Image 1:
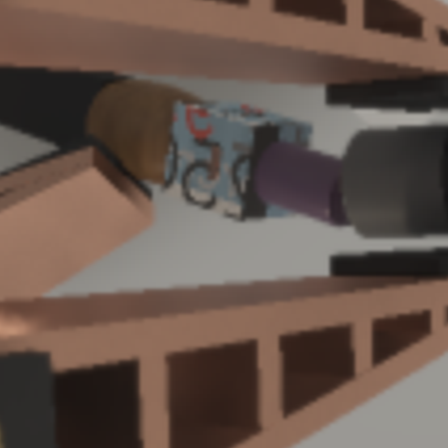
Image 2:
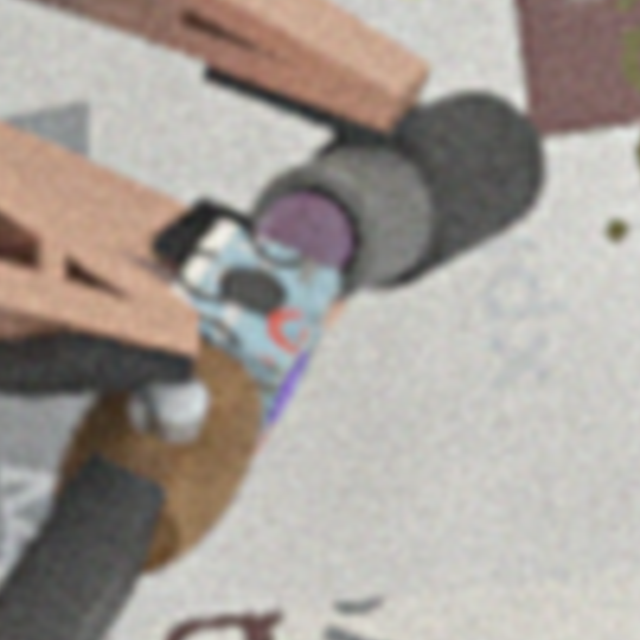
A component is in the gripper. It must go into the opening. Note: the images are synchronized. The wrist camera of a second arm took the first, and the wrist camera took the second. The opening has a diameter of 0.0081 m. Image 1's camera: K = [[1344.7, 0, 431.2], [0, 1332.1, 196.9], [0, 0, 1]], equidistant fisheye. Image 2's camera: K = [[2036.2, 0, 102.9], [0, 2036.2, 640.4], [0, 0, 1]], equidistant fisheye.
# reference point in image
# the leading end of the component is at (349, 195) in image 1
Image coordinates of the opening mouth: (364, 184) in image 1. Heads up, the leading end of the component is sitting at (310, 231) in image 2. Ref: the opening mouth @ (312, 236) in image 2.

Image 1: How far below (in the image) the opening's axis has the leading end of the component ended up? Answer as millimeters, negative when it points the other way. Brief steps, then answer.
Tip at (349, 195), opening at (364, 184)
Gap along the axis ≈ 2.2 mm
Pushed straight in, it lands at (367, 195)
Its miss has a component of 11.0 px down in the image
Scale that way ≈ 8.84 px/mm
Offset = 11.0 / 8.84 = 1.2 mm
Final answer: 1.2
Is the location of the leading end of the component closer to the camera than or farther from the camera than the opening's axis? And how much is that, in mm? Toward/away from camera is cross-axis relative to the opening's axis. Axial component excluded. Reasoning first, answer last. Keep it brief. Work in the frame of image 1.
Image 1: tip at (349, 195), opening at (364, 184)
Image 2: tip at (310, 231), opening at (312, 236)
Let g be the gap along the axis, d the offset away from image 1's camera, and s the offset downward in image 1
s ≈ 1.2 mm
In image 1 it looks 1.8 mm out along the axis: 0.89 g - 0.45 d = 1.8
In image 2 it looks -0.5 mm across the axis (down is positive): 0.75 d - 0.66 s = -0.5
Solving: g = 2.2 mm, d = 0.4 mm
Final answer: 0.4 mm farther
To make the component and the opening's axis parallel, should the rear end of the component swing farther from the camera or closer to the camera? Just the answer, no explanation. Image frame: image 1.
Closer
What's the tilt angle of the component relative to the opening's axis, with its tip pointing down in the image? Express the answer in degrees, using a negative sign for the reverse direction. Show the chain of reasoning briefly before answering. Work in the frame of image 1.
Tip at (349, 195)
50 mm back along its center line: (68, 103)
If it were straight, that would be at (15, 211)
The difference has a component of 106.5 px up in the image
At about 7.38 px/mm, that's 106.5 / 7.38 = 14.4 mm
Its rear end leans asin(14.4 / 50) = 17° that way, so its tip points down in the image
Final answer: 17
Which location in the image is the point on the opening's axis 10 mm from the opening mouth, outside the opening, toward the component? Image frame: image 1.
(287, 188)
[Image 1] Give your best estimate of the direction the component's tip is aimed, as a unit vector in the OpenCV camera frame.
[0.81, 0.26, -0.54]
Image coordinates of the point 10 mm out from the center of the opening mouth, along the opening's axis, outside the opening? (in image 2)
(261, 259)
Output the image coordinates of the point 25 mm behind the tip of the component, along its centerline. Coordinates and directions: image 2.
(197, 399)
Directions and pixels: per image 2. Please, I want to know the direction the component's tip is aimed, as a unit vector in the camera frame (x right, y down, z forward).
[0.41, -0.65, 0.64]
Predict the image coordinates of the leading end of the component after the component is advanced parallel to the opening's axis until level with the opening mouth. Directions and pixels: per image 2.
(321, 226)
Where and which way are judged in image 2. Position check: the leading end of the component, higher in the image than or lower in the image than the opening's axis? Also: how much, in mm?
0.5 mm higher
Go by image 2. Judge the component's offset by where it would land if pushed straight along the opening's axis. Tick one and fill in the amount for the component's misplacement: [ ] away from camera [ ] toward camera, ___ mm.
Toward camera, 1.2 mm
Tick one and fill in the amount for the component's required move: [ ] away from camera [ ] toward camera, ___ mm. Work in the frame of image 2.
Away from camera, 1.2 mm
